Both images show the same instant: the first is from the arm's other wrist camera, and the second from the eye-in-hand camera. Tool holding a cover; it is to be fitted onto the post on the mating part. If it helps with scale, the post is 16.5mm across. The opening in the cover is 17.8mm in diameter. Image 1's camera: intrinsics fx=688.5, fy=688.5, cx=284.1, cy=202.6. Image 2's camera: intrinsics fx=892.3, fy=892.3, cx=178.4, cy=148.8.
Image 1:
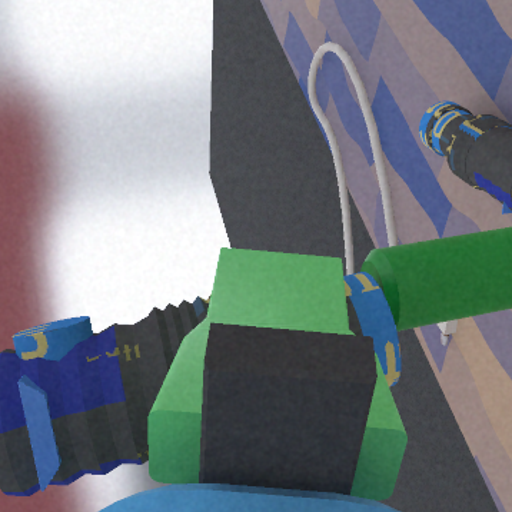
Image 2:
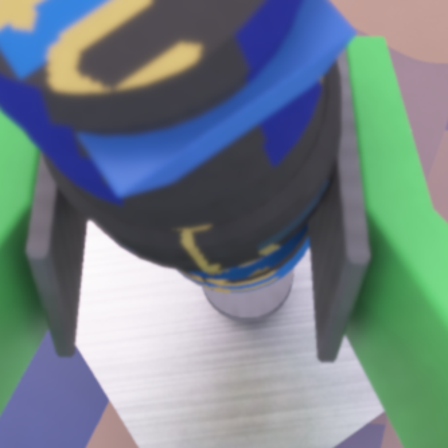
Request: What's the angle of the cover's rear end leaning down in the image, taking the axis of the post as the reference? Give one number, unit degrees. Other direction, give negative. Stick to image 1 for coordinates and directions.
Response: 3
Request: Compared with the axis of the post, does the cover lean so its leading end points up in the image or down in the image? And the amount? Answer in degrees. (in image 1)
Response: 3° up
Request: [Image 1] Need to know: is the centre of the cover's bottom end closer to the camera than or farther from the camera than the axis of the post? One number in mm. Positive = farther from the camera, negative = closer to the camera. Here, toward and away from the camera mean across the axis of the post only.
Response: -6.2
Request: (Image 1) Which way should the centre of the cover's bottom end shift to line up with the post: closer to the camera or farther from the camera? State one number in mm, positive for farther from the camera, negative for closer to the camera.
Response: 6.2
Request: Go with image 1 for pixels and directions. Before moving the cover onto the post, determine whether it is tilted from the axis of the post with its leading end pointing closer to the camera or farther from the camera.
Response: Closer
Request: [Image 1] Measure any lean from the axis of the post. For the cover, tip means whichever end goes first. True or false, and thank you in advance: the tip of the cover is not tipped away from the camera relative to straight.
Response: True
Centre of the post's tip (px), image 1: (372, 292)
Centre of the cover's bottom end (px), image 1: (377, 327)
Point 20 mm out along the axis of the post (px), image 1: (273, 310)
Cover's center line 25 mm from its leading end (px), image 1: (246, 361)
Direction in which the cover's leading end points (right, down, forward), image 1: [0.96, -0.20, 0.21]
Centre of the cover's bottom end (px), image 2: (233, 209)
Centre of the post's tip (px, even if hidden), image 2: (237, 147)
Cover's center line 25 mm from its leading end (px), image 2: (206, 146)
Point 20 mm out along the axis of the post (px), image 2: (233, 89)
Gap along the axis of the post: 2.7 mm
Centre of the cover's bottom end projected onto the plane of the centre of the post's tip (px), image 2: (234, 214)
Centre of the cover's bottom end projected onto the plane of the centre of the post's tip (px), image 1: (391, 324)
